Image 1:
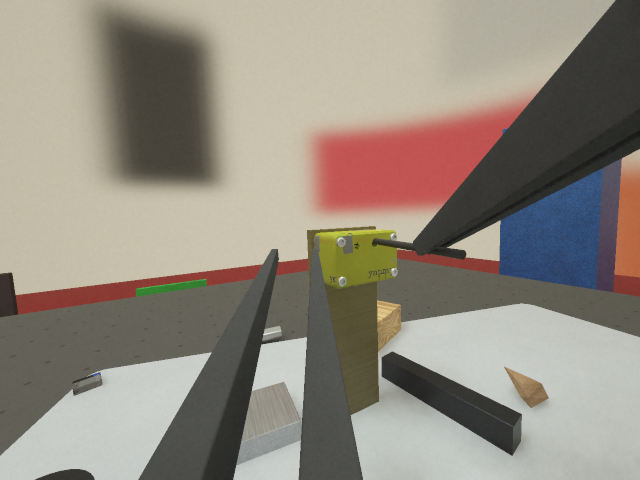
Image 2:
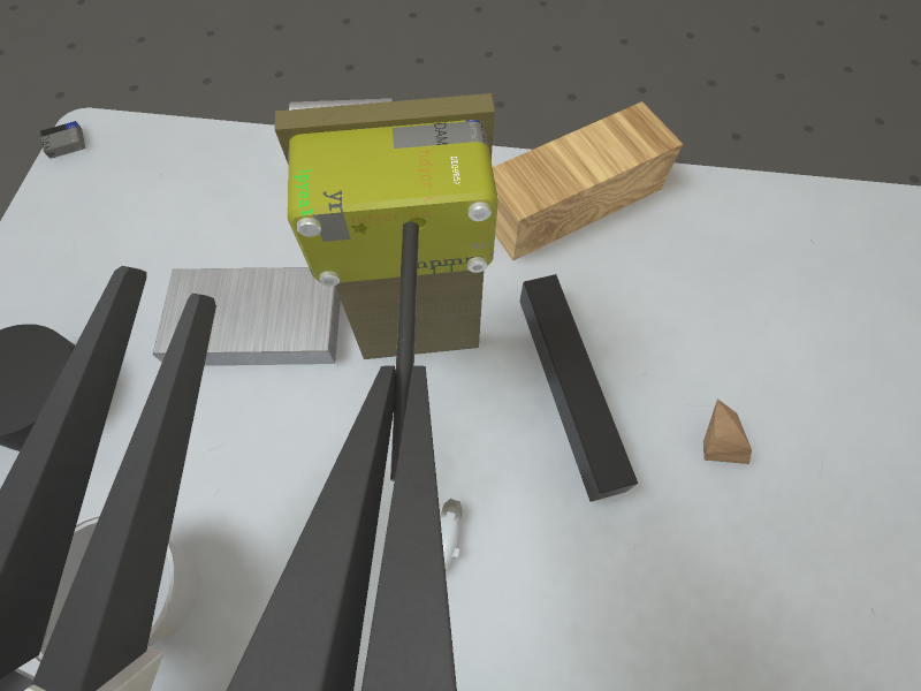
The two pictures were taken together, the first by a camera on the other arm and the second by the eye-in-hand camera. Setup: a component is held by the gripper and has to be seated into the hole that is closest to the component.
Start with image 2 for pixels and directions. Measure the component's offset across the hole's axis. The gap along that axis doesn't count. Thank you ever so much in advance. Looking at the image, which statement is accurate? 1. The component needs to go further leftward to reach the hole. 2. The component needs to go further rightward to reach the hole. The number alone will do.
2
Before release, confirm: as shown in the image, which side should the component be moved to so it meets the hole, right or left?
Right
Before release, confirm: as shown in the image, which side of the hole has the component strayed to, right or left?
Left
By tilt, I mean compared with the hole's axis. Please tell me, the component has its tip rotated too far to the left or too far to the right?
Too far to the right.
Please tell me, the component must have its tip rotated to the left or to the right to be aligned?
To the left.
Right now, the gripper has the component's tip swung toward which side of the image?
Right
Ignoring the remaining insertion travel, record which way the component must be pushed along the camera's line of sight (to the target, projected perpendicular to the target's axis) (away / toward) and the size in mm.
Away, 2.6 mm
